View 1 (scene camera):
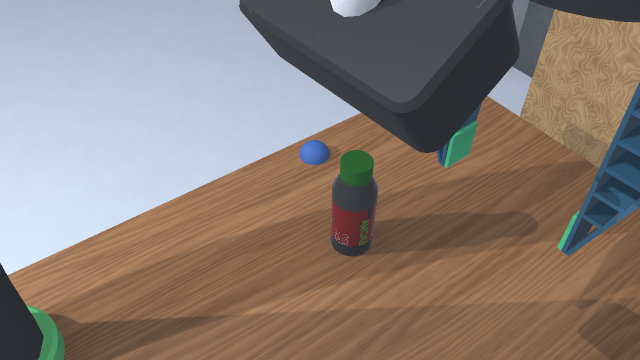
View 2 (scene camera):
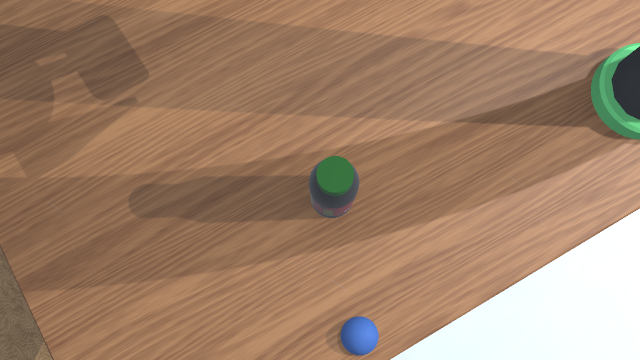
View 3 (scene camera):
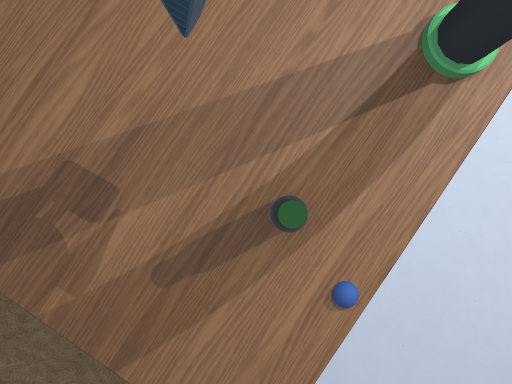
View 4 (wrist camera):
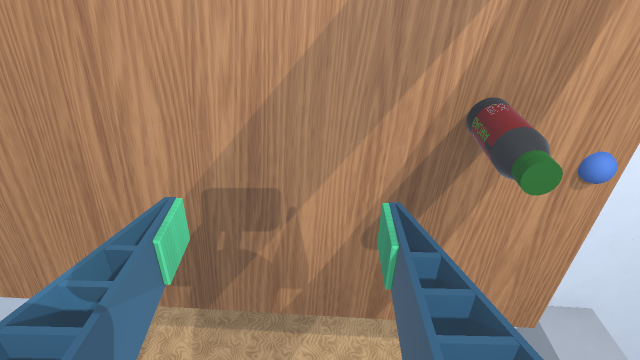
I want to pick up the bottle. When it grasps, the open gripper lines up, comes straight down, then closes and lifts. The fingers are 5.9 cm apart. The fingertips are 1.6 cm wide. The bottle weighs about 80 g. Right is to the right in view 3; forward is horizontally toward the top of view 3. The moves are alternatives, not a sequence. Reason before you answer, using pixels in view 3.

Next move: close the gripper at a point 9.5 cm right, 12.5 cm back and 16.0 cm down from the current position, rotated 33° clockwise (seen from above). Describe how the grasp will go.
Open fingertips: (267, 172) and (291, 222)
Their height above the table: 8.1 cm
Way in: a finger hits the bottle at (286, 227).
Answer: A finger hits the bottle on the way in.

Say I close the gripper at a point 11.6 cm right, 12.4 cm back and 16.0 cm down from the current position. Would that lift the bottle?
Open fingertips: (275, 182) and (323, 211)
Their height above the table: 8.1 cm
Way in: clear.
The fingers overlap it by 2.3 cm from their tips.
They meet a corner or a slope.
That's too steep for friction to hold.
Answer: No

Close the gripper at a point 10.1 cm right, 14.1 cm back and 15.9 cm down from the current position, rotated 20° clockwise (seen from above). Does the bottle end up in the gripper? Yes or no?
Open fingertips: (268, 190) and (303, 234)
Their height above the table: 8.2 cm
Way in: clear.
The fingers overlap it by 2.2 cm from their tips.
Width at the pads: 3.1 cm
Once gripped, the pads press on it about 25° from head-on.
Weight: about 80 g
Center of mass: (287, 213), 0.2 cm horizontally from the middle of where it's gripped
The pads can hold that.
Answer: Yes

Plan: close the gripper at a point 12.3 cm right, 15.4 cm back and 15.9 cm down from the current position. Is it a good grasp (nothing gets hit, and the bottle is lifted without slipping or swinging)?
Open fingertips: (281, 209) and (330, 239)
Their height above the table: 8.2 cm
Way in: a finger hits the bottle at (278, 215).
Answer: No.
